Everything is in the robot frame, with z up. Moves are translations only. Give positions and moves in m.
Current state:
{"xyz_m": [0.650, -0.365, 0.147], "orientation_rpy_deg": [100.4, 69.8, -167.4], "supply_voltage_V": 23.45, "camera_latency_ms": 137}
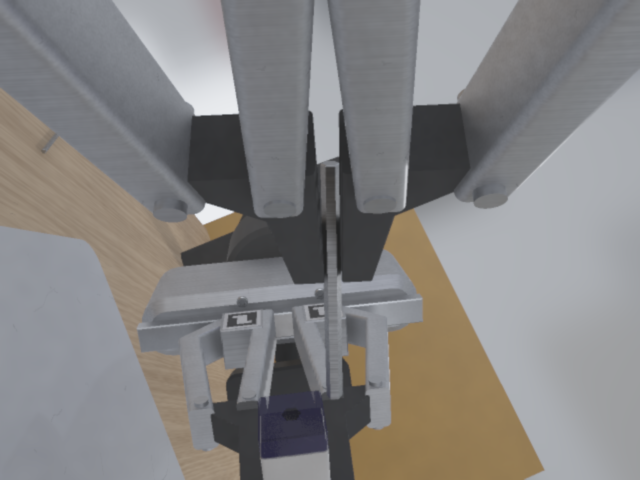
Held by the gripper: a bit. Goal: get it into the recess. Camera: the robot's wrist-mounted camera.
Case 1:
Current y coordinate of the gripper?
-0.365
